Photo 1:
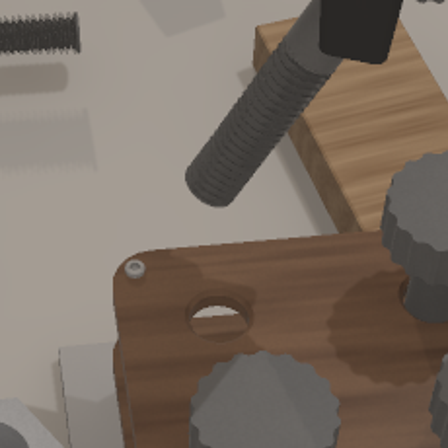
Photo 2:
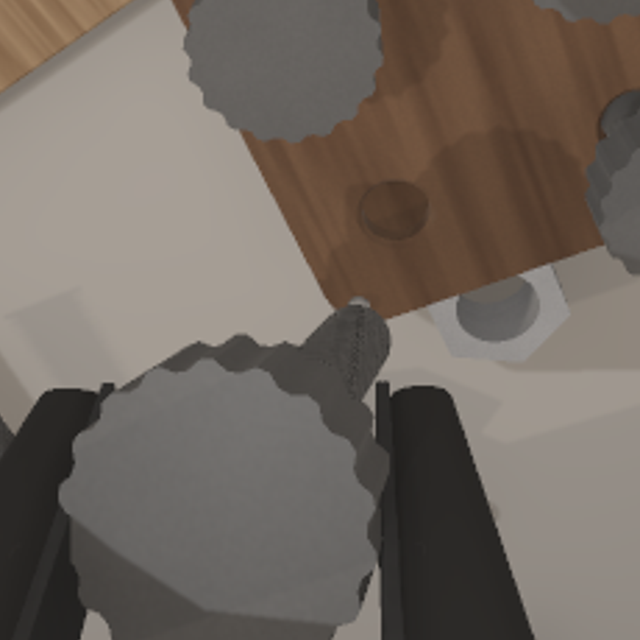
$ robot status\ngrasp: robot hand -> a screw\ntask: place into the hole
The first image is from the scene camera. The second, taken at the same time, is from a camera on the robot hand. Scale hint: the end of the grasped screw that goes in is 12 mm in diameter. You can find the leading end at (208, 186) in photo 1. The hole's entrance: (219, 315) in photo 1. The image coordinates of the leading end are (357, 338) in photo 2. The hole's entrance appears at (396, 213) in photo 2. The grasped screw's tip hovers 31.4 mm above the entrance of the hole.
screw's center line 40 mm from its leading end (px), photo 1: (310, 52)
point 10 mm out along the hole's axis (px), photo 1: (221, 286)
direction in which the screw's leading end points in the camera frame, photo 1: [-0.47, 0.53, 0.71]
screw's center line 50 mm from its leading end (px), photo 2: (288, 427)
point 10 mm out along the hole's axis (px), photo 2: (398, 240)
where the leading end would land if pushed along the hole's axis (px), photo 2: (355, 240)
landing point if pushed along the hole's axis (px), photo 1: (202, 283)

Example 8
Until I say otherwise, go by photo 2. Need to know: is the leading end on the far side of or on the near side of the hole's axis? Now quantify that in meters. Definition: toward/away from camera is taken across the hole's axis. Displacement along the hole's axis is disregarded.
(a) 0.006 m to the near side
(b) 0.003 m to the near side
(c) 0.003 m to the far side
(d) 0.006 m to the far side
d

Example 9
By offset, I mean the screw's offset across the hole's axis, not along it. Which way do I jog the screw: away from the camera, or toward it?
toward

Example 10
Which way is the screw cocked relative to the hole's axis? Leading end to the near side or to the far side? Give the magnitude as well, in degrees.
far side, 25.7°

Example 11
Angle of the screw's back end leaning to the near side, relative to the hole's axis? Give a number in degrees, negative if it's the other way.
+25.7

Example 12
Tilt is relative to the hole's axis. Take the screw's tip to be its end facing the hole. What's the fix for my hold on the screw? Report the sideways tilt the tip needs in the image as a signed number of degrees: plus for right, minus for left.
-8.2°
